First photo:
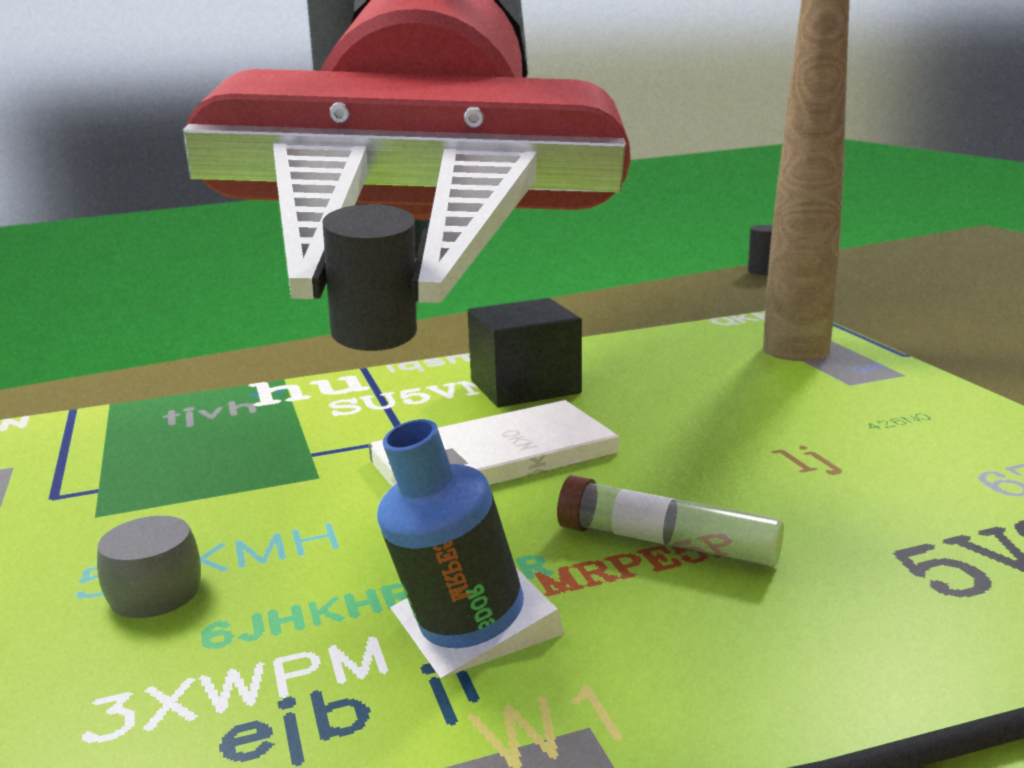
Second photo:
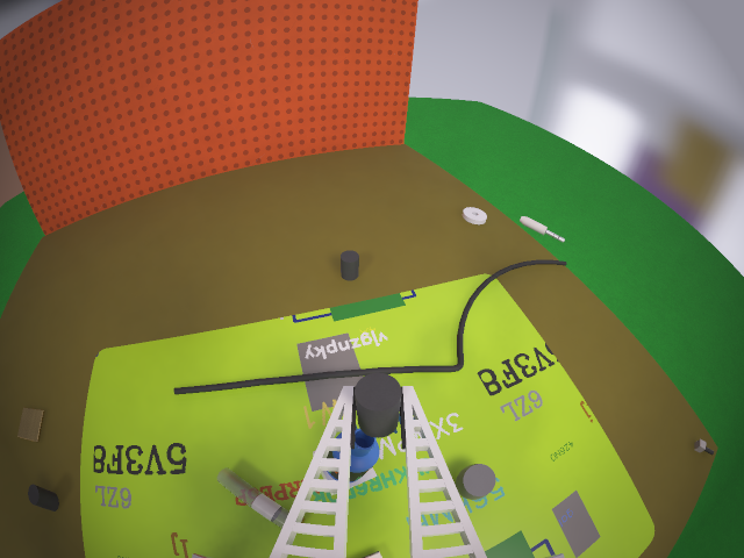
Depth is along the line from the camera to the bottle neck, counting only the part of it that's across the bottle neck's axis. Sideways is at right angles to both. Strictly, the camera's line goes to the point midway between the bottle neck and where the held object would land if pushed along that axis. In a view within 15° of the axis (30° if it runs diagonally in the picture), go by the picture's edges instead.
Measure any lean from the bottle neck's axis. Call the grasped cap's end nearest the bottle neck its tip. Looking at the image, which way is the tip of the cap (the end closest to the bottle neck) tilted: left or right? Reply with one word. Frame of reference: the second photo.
right
